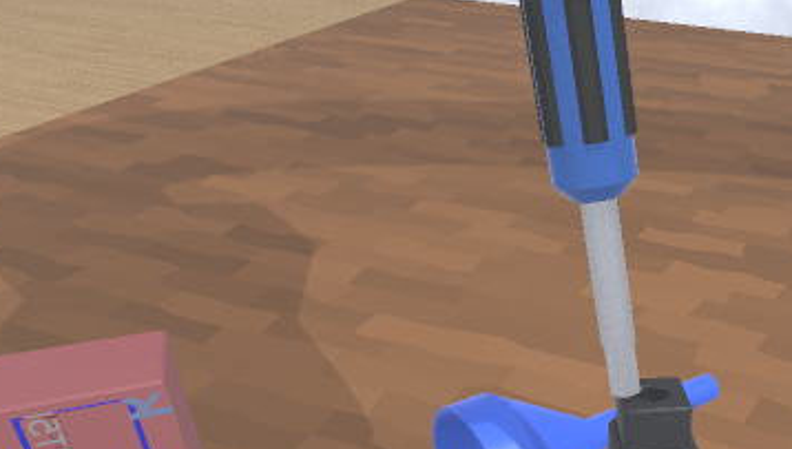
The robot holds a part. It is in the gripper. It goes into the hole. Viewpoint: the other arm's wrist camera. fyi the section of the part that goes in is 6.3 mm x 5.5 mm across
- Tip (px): (625, 392)
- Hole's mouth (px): (652, 392)
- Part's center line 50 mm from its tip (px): (586, 118)
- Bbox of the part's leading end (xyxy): [610, 385, 640, 398]
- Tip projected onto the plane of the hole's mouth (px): (625, 394)
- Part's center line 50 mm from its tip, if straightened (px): (625, 117)
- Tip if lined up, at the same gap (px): (652, 390)
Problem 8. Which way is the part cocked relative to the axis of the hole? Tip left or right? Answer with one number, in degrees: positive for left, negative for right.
-7.4
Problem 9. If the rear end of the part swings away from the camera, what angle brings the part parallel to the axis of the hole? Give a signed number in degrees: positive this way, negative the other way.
-1.6
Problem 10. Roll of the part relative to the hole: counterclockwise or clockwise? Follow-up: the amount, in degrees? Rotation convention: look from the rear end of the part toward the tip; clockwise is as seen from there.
Can't tell exactly from this view: somewhere between 20.0 degrees clockwise and 11.0 degrees counterclockwise. I'd look again from closer, or from another side.
